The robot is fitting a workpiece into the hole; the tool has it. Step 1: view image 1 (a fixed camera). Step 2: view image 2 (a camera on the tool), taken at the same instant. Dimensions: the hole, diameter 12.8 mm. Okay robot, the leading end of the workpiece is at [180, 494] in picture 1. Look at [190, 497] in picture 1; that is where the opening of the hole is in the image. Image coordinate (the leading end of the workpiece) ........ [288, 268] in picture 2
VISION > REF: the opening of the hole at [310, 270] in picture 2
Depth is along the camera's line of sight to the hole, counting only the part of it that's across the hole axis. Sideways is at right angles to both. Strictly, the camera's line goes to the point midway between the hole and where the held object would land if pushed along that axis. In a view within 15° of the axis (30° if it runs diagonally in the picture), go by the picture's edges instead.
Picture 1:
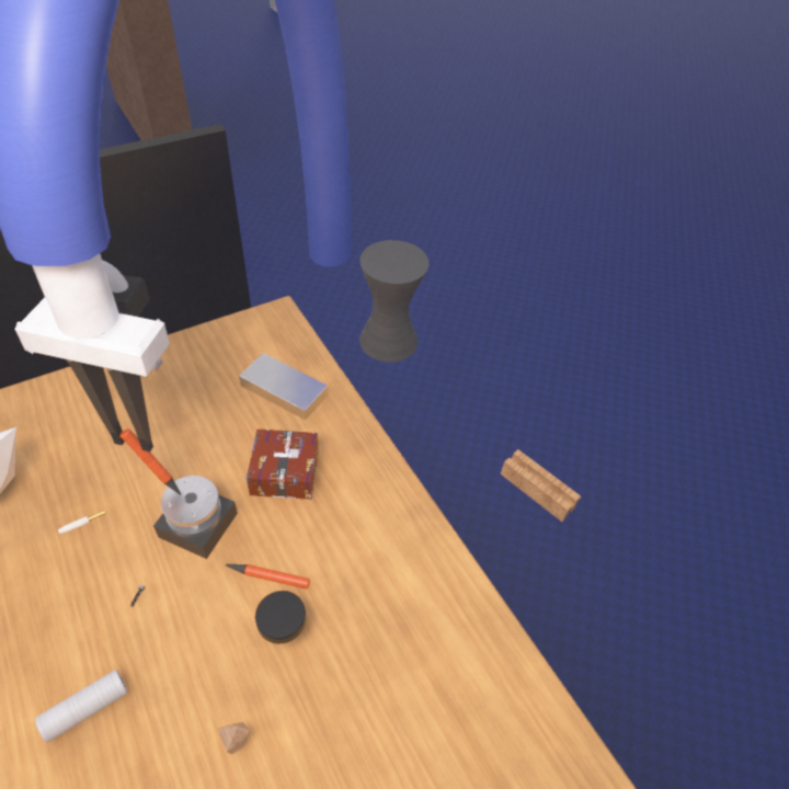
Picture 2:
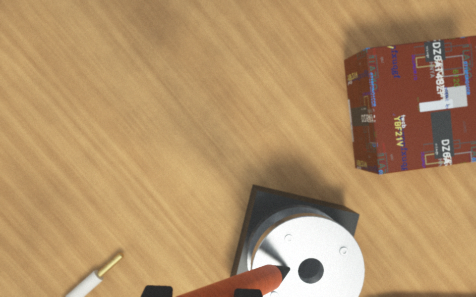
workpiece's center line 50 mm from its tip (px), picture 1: [148, 459]
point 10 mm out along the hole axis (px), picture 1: [188, 492]
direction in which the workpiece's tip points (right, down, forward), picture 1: [0.44, 0.75, 0.50]
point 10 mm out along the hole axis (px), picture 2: [316, 278]
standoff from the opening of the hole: 0.07 cm
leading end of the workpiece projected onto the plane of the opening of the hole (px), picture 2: [288, 268]
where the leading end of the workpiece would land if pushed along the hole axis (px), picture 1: [180, 494]
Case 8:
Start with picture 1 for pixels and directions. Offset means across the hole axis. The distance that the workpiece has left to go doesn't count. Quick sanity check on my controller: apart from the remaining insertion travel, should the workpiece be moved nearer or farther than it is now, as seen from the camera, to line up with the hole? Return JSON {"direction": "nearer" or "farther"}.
{"direction": "nearer"}
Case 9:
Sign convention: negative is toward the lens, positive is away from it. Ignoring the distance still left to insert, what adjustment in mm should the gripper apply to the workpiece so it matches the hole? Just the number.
-7.5
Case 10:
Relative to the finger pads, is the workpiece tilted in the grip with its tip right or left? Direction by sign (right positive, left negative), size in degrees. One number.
32
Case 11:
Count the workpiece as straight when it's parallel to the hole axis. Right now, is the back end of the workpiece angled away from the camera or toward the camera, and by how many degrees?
Away from the camera, 27 degrees
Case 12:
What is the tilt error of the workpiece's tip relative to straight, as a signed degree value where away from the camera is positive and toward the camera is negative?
-27°
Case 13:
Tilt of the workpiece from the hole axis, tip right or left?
right
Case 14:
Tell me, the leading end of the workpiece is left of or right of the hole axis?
left
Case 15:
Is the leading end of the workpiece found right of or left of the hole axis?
left
